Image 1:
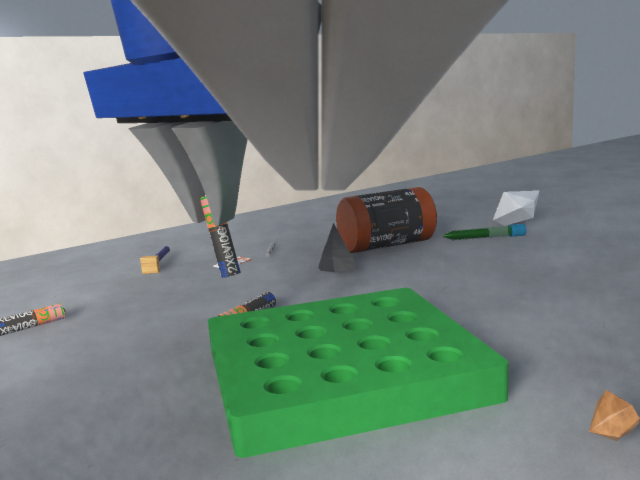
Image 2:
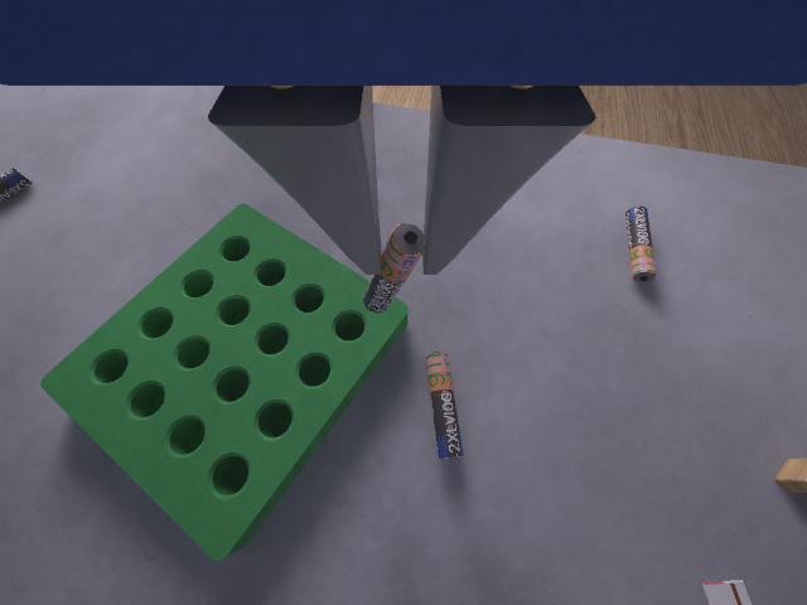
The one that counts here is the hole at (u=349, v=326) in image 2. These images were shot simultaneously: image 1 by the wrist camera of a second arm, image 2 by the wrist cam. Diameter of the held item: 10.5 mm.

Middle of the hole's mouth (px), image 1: [255, 322]
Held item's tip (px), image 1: [231, 275]
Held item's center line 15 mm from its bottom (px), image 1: [223, 248]
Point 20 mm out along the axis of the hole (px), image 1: [251, 286]
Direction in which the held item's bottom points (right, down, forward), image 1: [0.26, 0.97, 0.04]
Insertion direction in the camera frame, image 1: [0.07, 0.97, 0.24]
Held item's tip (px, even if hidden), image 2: [376, 300]
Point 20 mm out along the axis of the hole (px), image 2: [342, 308]
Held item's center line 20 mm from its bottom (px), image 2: [388, 277]
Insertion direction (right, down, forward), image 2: [0.00, 0.42, 0.91]
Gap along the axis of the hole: 24.2 mm
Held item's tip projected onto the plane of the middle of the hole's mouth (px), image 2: [380, 323]
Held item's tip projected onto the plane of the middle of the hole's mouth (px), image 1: [235, 318]
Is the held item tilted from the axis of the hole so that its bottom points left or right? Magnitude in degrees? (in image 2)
15° left
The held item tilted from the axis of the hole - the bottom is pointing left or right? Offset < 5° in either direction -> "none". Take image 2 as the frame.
Left
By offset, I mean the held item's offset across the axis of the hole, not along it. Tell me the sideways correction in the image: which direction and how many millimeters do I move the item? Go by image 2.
Left, 13.5 mm
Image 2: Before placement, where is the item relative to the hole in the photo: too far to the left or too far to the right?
It's too far to the right.
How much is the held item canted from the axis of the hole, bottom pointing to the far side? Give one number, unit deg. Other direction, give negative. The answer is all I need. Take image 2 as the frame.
6
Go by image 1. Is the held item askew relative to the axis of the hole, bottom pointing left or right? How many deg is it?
9° right
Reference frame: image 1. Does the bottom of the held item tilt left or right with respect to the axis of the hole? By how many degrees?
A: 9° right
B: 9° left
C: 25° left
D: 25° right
A
